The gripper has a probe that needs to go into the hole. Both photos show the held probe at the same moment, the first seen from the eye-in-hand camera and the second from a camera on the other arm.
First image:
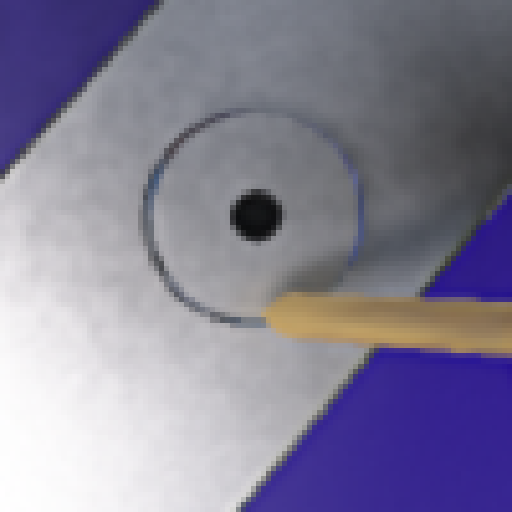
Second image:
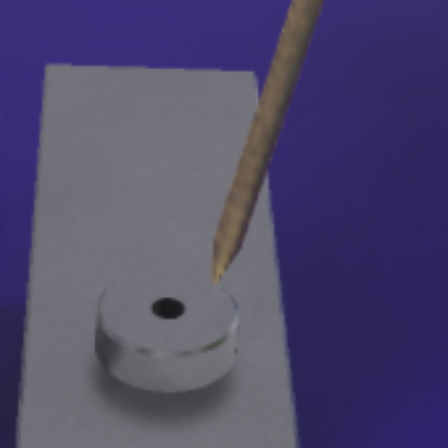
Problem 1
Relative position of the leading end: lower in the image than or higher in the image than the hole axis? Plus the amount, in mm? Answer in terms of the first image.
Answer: Lower, 6 mm
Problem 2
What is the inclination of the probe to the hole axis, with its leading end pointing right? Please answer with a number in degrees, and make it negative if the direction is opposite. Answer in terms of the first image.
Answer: -18
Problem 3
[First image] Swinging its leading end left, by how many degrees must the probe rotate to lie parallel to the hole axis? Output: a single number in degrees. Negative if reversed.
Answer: -18
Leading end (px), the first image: [264, 314]
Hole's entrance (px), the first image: [256, 215]
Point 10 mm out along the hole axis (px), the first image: [273, 212]
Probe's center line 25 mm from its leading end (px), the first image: [456, 326]
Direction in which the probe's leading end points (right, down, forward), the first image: [-0.53, 0.09, 0.84]
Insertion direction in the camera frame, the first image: [-0.24, 0.11, 0.96]
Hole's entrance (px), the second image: [168, 308]
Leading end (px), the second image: [214, 283]
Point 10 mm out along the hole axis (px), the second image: [173, 224]
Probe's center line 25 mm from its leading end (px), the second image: [293, 43]
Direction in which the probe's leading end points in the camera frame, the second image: [-0.30, 0.93, 0.21]
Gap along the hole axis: 7 mm
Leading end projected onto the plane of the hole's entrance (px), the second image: [209, 340]
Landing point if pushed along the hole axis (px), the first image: [253, 311]
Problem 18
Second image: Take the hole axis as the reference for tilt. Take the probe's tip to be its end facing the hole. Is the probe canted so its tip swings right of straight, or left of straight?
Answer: Left
